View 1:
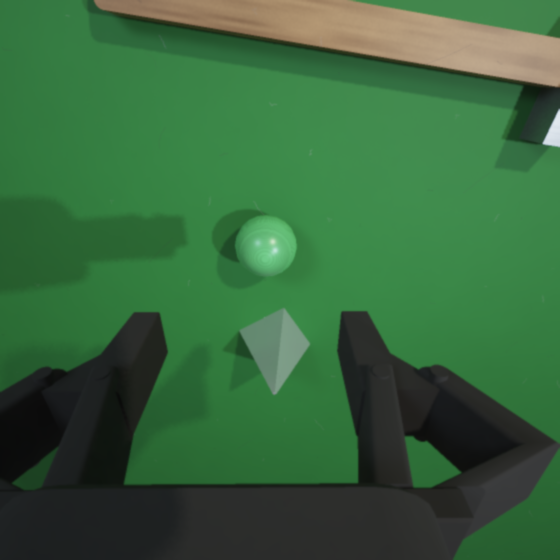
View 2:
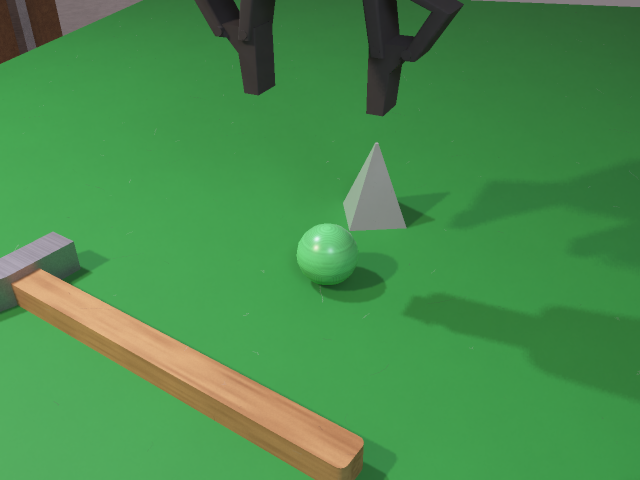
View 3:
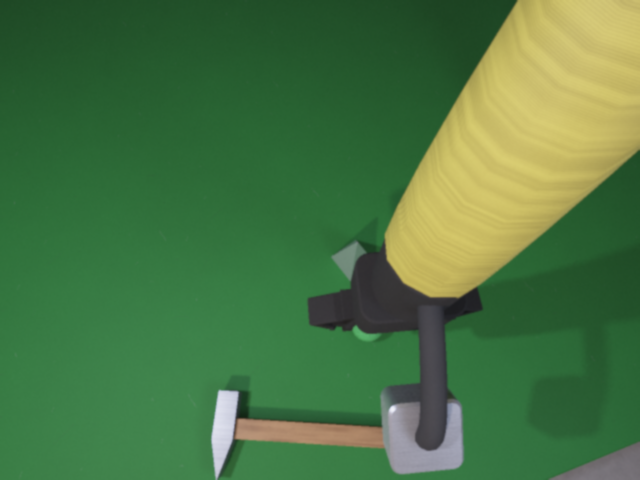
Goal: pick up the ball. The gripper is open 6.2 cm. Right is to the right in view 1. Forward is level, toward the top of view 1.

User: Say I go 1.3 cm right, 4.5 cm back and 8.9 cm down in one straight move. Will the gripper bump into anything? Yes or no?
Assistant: No
